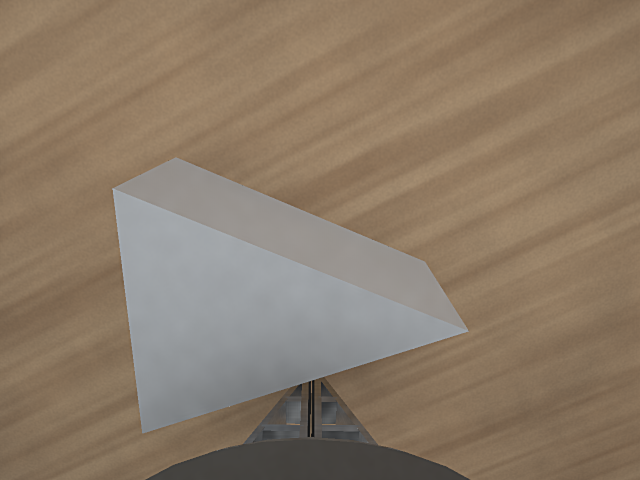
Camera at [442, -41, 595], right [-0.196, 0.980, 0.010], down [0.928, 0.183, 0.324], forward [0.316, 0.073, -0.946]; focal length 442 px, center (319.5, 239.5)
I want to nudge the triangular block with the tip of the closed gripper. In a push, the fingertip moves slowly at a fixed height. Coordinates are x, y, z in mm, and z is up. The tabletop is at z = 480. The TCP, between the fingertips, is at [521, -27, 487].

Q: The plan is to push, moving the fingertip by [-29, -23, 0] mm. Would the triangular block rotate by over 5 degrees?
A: Yes.
